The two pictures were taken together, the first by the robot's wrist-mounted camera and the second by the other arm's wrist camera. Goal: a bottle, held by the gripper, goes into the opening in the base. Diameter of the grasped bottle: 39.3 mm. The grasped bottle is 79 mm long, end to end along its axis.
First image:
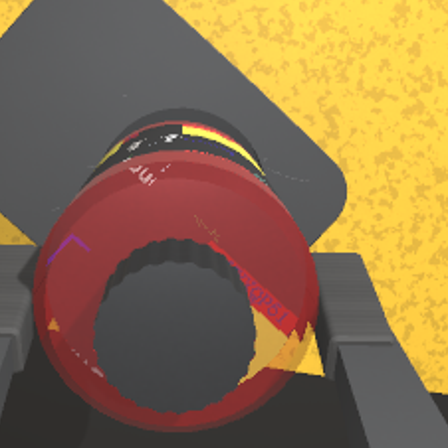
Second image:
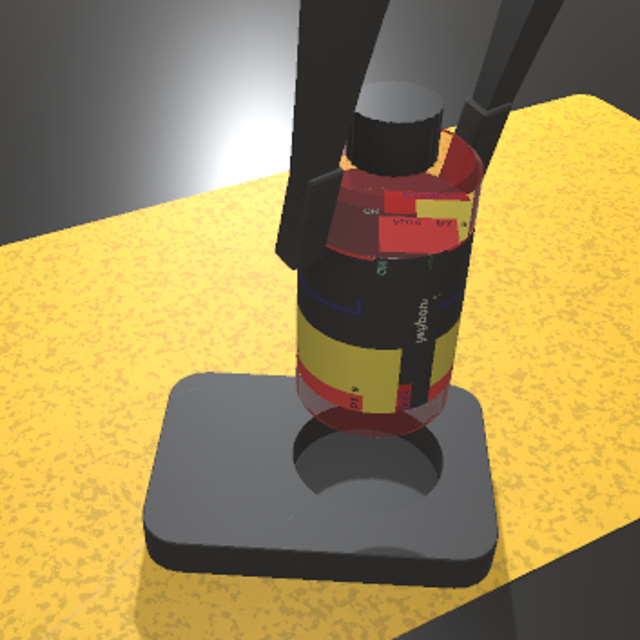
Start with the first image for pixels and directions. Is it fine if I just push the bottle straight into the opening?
Yes. It's lined up and straight, so slide it straight in.
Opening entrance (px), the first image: (180, 192)
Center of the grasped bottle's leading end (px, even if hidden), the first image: (177, 210)
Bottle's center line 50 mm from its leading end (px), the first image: (176, 274)
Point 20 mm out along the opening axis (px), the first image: (180, 208)
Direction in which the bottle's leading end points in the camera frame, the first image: [-0.01, -0.23, 0.97]
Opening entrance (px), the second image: (367, 454)
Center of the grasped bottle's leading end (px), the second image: (371, 389)
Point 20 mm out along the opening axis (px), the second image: (372, 401)
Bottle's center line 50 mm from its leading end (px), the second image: (385, 223)
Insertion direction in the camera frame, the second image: [-0.01, 0.75, 0.66]
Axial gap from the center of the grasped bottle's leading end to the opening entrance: 0.024 m
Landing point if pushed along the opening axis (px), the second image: (365, 454)
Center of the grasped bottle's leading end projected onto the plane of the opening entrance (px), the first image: (178, 190)
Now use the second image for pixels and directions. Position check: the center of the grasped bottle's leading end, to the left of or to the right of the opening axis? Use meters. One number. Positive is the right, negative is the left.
-0.001
